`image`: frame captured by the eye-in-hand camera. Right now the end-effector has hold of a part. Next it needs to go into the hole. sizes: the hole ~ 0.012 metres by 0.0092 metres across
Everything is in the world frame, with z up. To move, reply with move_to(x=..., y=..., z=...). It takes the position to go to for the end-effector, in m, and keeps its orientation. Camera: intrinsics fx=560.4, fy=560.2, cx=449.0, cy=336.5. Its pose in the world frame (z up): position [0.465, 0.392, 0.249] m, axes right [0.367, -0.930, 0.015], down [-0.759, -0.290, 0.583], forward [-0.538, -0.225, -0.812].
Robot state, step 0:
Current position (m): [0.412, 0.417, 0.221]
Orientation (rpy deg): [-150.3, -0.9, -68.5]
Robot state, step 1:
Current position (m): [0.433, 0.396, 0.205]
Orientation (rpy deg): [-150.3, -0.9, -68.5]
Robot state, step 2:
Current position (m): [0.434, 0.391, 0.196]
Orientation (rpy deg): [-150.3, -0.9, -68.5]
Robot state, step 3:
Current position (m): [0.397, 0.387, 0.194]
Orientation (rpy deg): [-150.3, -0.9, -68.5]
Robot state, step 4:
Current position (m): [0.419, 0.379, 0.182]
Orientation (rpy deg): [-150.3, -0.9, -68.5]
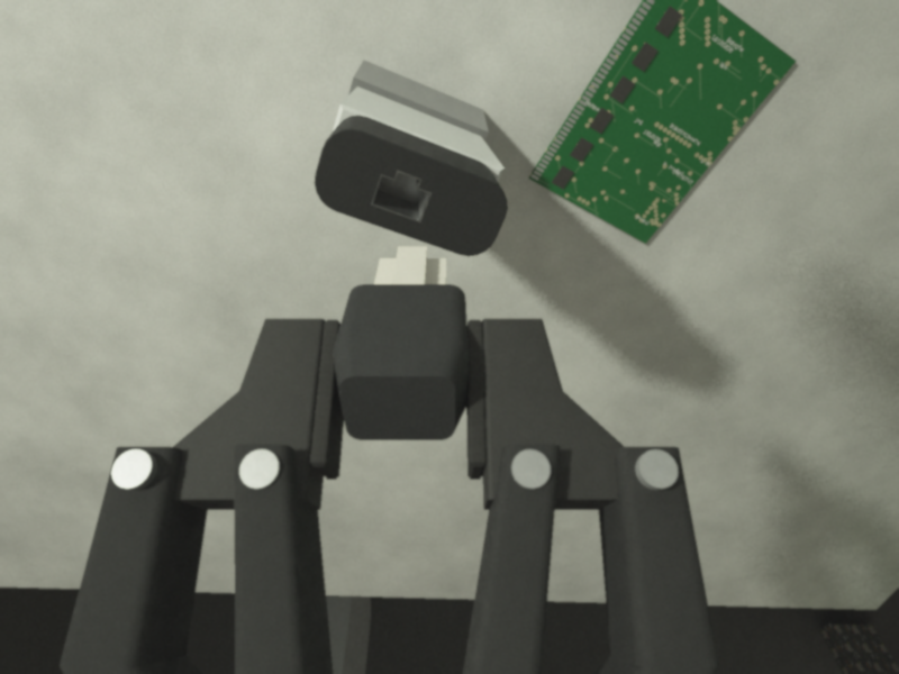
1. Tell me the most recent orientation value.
[-150.3, -0.9, -68.5]

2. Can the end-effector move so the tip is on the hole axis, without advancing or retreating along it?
move_to(x=0.421, y=0.382, z=0.182)

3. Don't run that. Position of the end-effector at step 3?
[0.397, 0.387, 0.194]

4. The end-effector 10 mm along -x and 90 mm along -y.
move_to(x=0.409, y=0.289, z=0.182)
